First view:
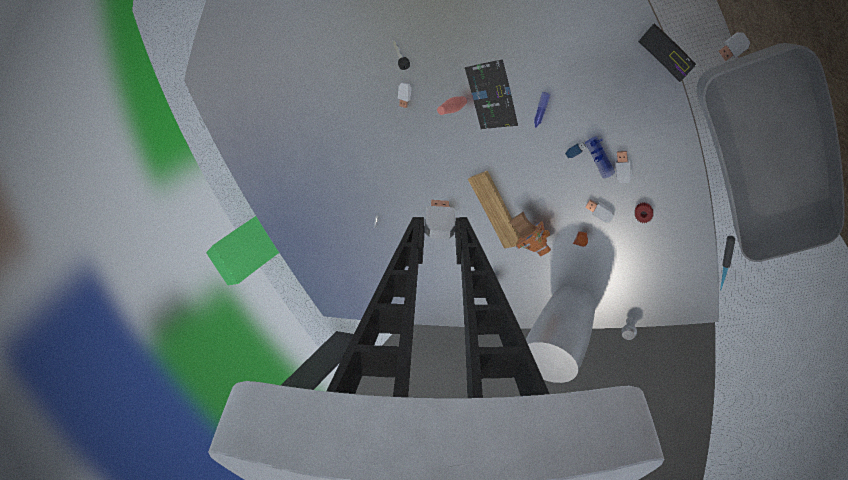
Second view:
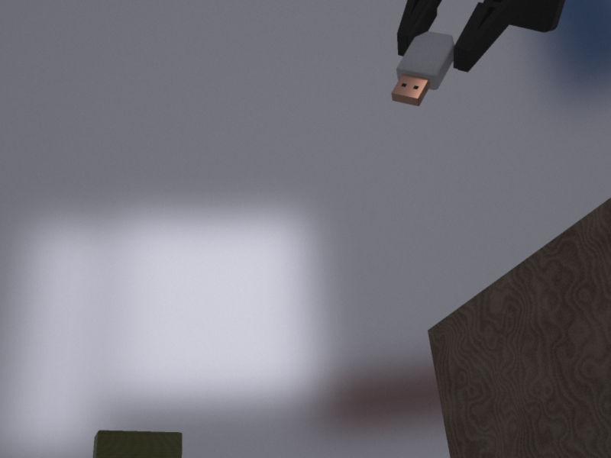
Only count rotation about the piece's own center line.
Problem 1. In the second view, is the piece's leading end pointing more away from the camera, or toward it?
toward
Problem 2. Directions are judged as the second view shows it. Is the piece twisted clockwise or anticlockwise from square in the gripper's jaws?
anticlockwise
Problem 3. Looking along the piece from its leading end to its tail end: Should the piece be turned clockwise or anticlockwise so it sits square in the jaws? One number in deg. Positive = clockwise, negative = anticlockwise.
5
